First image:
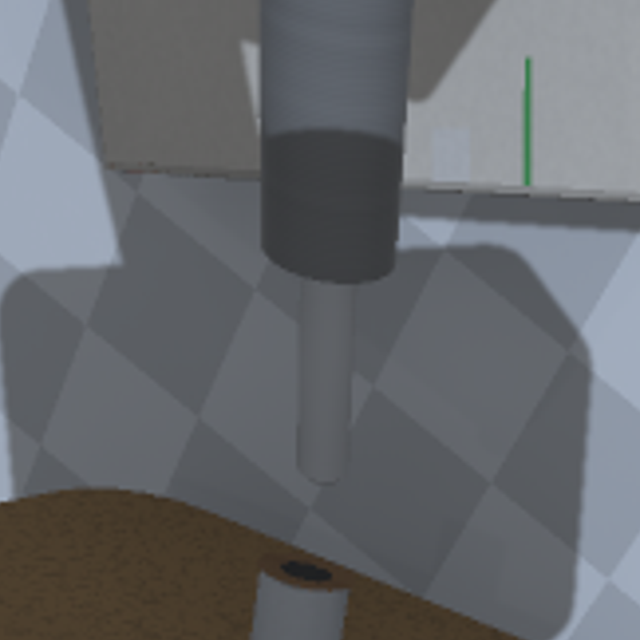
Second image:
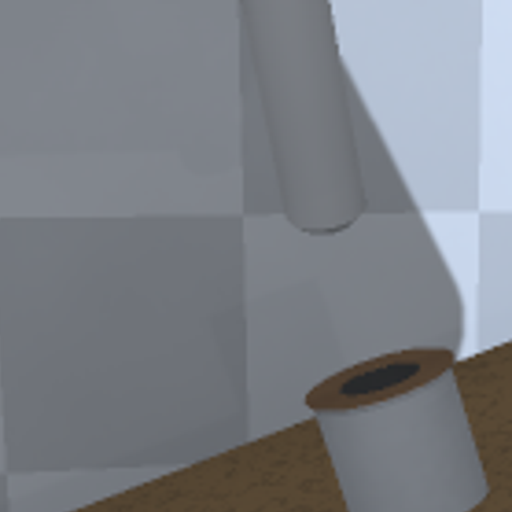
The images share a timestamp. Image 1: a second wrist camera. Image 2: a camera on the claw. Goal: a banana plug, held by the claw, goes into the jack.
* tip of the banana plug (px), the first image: (322, 474)
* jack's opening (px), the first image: (306, 571)
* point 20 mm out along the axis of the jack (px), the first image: (345, 322)
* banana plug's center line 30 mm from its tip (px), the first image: (335, 65)
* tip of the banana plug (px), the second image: (327, 219)
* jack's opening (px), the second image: (379, 379)
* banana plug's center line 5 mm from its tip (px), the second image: (309, 123)
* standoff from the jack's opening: 8.2 mm
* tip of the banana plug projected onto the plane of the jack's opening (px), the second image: (379, 378)
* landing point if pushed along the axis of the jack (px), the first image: (307, 571)
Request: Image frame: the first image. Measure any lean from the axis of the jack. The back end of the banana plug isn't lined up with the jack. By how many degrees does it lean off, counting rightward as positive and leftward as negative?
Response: -6°
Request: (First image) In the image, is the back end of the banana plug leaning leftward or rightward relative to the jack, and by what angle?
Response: Leftward, 6°
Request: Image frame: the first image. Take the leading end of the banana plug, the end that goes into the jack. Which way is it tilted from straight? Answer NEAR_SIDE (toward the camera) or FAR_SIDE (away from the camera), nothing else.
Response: FAR_SIDE
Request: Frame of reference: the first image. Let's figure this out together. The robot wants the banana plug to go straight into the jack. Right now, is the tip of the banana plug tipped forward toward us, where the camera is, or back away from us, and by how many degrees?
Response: Back away from us, 17 degrees.
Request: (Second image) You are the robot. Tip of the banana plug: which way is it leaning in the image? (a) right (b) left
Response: b
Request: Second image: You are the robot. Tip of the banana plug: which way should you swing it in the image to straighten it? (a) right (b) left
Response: a
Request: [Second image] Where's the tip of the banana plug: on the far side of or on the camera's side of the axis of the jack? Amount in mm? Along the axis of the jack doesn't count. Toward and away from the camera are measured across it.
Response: far side, 0.1 mm
